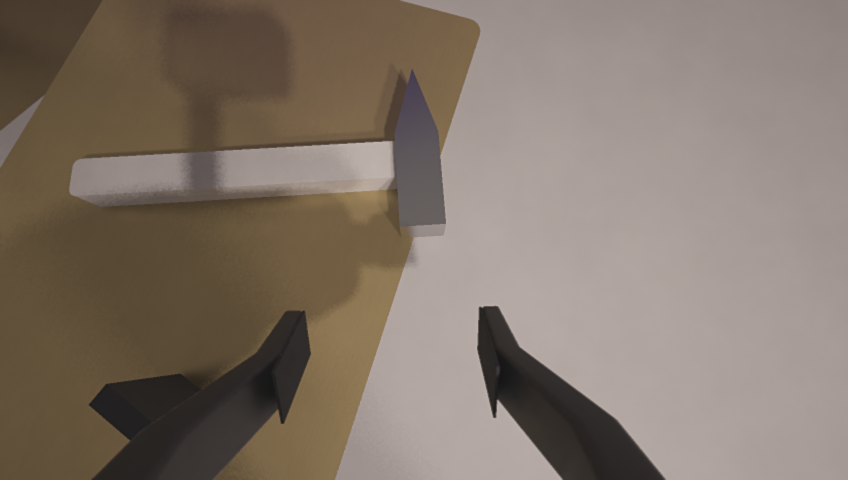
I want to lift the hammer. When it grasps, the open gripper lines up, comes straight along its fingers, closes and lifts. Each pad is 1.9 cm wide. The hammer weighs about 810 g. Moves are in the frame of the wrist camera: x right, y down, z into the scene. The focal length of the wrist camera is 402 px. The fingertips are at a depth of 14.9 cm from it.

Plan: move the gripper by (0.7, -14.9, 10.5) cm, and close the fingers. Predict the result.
The fingers miss it, and close on air.

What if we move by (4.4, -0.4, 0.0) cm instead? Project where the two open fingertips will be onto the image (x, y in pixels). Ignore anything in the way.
(425, 321) and (594, 317)

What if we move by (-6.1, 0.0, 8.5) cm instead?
(245, 298) and (353, 296)

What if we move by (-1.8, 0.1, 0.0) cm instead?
(260, 335) and (430, 331)

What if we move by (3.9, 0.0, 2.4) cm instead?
(415, 319) and (560, 316)
